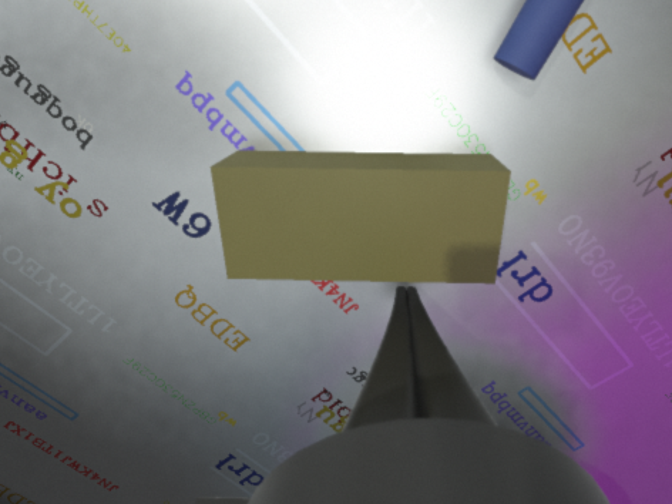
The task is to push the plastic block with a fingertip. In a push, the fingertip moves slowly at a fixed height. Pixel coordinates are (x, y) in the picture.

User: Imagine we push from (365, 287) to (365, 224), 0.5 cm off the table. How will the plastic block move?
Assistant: It slides along with almost no turn.
